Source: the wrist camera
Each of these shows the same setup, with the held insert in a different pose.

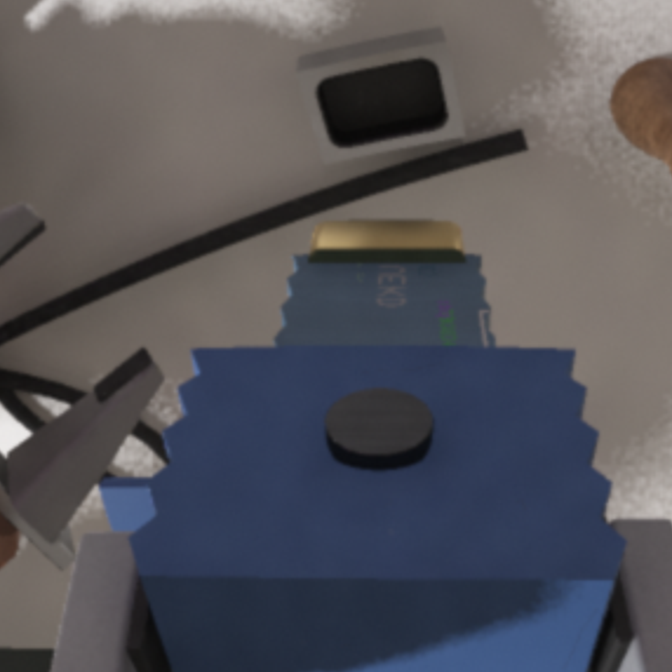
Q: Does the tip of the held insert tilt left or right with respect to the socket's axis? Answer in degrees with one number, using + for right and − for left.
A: 2
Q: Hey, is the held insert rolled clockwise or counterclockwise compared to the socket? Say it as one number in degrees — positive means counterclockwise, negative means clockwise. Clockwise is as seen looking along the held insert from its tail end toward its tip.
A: -12
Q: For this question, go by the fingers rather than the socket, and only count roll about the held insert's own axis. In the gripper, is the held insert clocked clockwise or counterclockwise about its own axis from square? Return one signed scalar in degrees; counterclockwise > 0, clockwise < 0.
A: 0

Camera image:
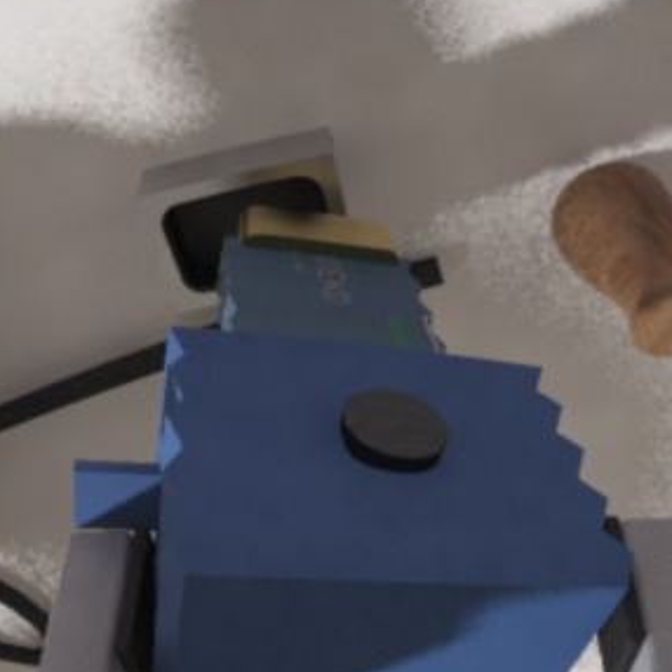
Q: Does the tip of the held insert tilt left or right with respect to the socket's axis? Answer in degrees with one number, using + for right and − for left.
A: -5
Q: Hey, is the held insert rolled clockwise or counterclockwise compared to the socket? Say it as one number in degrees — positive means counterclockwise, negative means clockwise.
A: -24
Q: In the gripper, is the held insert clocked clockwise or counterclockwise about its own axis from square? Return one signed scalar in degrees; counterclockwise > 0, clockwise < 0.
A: -15

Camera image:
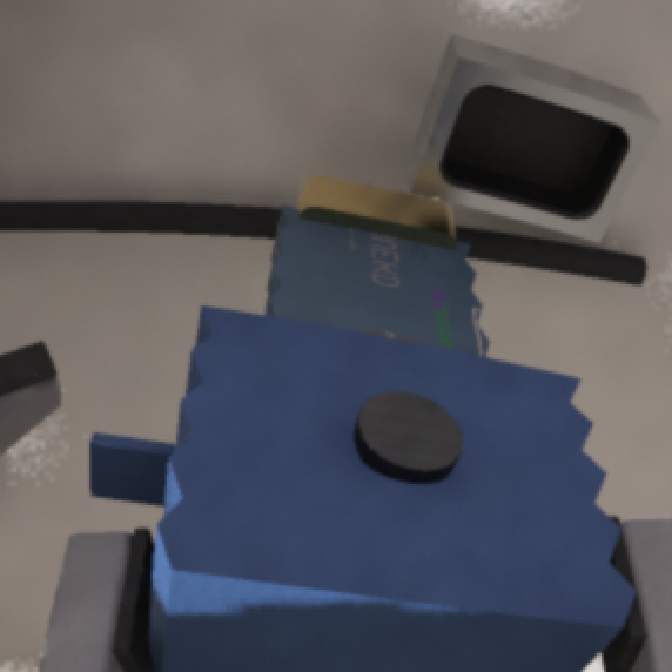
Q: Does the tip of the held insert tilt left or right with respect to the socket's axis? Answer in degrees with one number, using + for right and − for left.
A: 0
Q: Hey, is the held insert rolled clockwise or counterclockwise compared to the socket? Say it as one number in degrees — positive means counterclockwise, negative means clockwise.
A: 1
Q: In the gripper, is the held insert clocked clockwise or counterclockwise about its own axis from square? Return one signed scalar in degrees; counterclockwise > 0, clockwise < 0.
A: -15

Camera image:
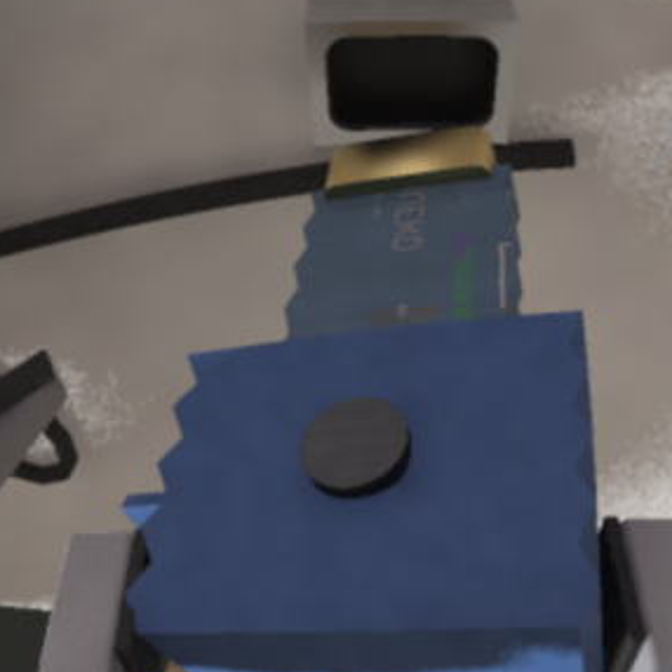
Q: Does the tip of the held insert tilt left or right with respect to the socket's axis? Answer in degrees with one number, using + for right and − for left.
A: 6
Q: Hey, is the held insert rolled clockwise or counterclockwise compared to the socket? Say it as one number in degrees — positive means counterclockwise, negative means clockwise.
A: 14
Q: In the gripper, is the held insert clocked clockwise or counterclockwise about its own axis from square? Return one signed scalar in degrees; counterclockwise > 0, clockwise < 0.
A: 14

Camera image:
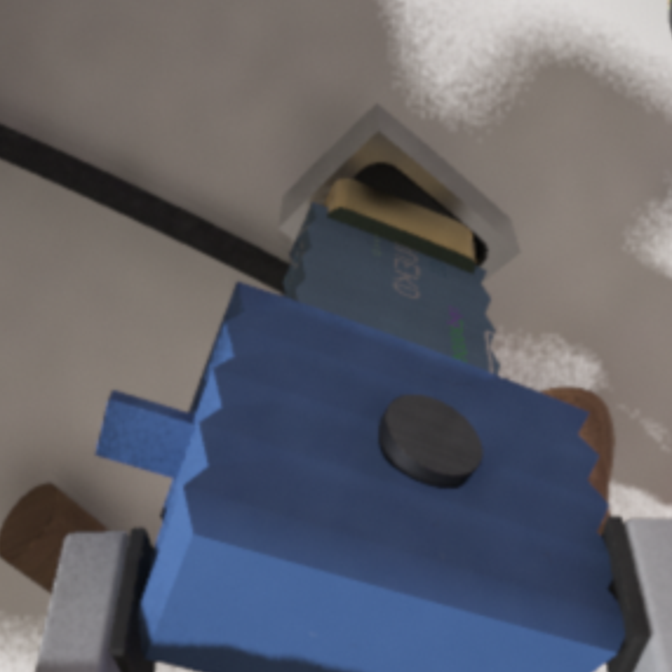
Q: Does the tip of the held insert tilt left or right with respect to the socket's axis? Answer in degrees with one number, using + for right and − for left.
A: 2
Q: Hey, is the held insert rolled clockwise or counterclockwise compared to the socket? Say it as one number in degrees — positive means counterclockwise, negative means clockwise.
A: 20
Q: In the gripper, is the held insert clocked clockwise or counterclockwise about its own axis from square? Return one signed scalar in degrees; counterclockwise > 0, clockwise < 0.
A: -25
